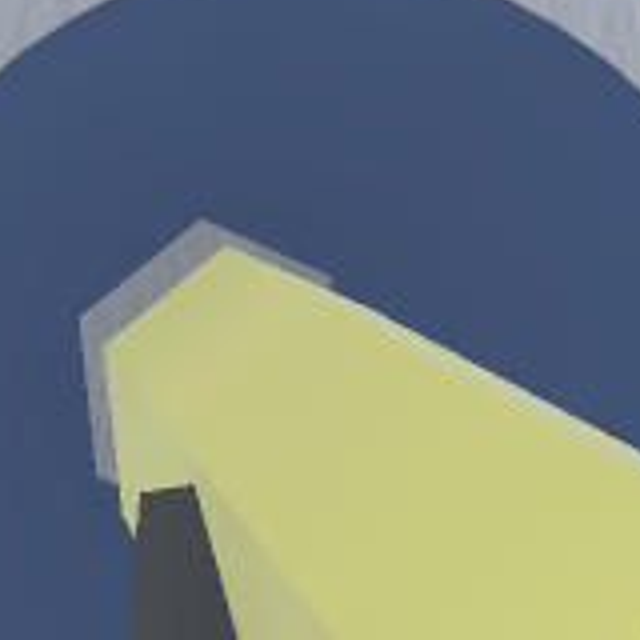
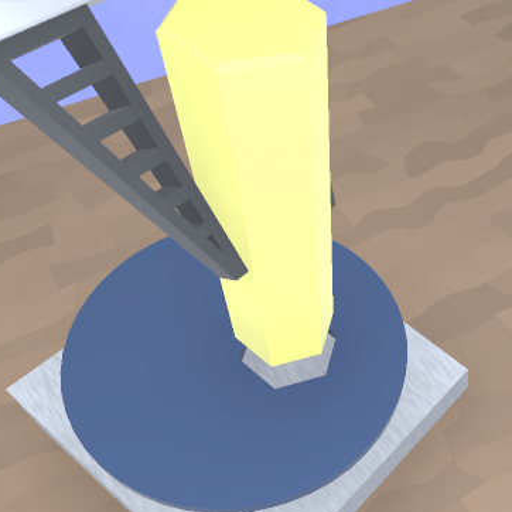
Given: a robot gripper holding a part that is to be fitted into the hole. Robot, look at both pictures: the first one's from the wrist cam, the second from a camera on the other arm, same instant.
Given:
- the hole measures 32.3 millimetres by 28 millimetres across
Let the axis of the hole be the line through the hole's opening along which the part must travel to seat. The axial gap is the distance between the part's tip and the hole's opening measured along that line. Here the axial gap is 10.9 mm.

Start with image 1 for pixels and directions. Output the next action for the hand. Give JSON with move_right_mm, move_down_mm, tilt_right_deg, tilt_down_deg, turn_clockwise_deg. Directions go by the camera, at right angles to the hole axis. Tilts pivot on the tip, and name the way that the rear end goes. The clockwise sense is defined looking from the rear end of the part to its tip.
{"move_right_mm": -0.1, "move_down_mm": -0.4, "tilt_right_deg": 0, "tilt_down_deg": 0, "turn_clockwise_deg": 0}
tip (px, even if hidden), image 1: (244,406)
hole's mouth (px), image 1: (221,380)
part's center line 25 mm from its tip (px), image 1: (310,469)
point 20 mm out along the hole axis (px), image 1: (265,422)
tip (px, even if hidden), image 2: (285,326)
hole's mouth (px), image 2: (288,345)
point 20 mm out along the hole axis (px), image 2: (284,311)
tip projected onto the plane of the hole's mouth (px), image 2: (287,344)
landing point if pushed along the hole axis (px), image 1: (222,384)
